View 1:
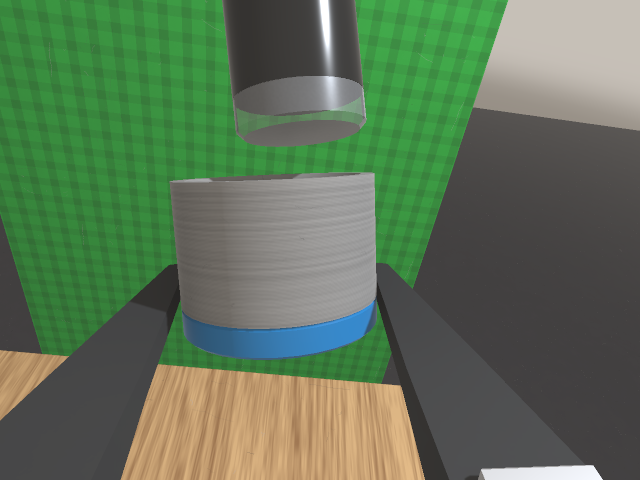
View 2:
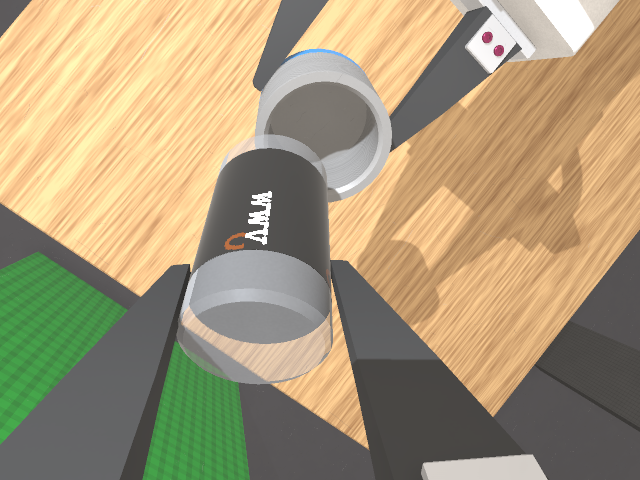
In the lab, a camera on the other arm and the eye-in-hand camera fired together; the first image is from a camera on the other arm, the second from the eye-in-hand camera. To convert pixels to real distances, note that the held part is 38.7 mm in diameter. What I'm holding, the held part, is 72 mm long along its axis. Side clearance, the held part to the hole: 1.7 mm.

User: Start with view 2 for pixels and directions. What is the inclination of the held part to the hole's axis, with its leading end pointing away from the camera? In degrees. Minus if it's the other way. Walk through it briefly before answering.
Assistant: If it were straight, the held part would be seen about 26° from end-on
It's seen about 35° from end-on
Its back end leans 35 - 26 = 9° away from the camera, so its leading end points towards the camera
Answer: -9
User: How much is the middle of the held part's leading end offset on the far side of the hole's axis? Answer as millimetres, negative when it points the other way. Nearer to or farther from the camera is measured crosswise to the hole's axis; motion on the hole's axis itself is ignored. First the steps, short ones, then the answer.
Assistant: View 2: leading end at [274, 179], hole at [323, 142]
View 1: leading end at [302, 134], hole at [274, 176]
Let g be the gap along the axis, d the offset away from view 2's camera, and s the offset to the right in view 2
s ≈ -19.3 mm
In view 2 it looks 9.1 mm out along the axis: 0.38 g + 0.92 d + 0.14 s = 9.1
In view 1 it looks 12.0 mm out along the axis: 1.0 g + 0.02 d - 0.02 s = 12.0
Solving: g = 11.5 mm, d = 8.1 mm
Answer: 8.1
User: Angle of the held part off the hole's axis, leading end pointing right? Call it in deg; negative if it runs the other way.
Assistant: 4
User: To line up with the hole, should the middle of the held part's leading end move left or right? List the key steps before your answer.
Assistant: Leading end at [274, 179], hole at [323, 142]
Gap along the axis ≈ 11.5 mm
Pushed straight in, it lands at [274, 166]
Its miss has a component of 50.7 px left
Scale that way ≈ 2.62 px/mm
Offset = 50.7 / 2.62 = 19.4 mm
Answer: Right
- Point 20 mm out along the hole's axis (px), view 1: [269, 96]
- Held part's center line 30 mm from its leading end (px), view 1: [292, 33]
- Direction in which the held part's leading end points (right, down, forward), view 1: [0.10, 0.99, 0.03]
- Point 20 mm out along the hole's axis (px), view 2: [328, 165]
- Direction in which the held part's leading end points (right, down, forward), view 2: [-0.01, -0.67, 0.74]
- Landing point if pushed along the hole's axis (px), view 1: [303, 173]
